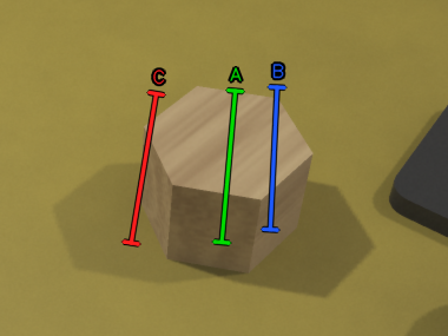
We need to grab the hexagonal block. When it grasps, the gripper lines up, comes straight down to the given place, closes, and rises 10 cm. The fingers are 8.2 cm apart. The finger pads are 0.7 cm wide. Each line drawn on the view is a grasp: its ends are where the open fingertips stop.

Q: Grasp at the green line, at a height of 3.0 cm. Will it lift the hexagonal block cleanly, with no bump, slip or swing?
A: Yes.
